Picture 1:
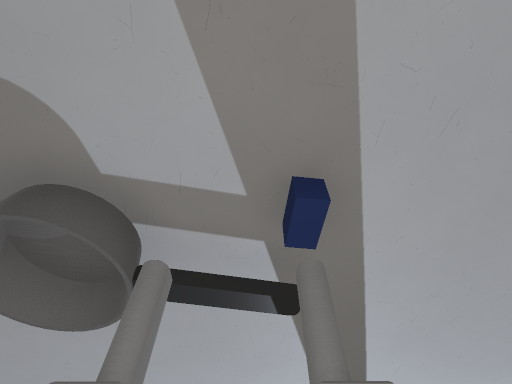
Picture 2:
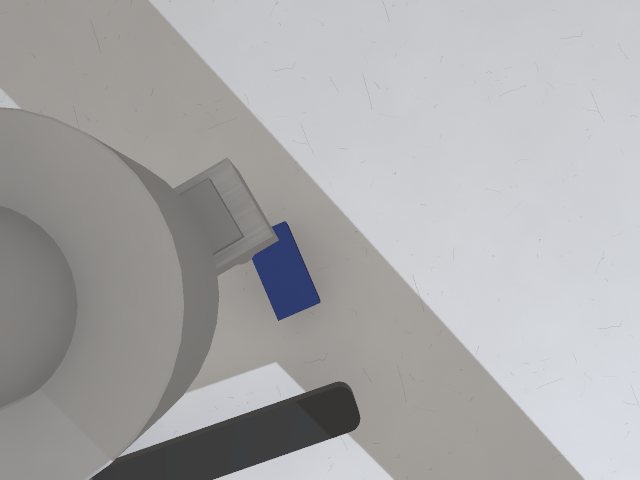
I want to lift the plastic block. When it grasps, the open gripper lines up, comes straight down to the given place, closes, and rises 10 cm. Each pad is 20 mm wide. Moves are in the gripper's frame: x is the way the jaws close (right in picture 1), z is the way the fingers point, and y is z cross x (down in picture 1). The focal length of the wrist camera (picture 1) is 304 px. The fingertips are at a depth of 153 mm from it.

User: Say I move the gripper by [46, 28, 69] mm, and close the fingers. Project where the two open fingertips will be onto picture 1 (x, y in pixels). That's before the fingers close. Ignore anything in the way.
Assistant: [260, 223] and [345, 223]

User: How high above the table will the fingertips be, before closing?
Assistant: 13 mm

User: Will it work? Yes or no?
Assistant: Yes

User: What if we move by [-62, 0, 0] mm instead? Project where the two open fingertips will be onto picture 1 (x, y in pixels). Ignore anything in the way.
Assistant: [49, 272] and [172, 272]

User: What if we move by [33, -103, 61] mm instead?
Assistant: [233, 24] and [366, 22]

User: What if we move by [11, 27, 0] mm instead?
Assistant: [200, 304] and [313, 303]

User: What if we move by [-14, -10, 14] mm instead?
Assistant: [147, 238] and [267, 238]
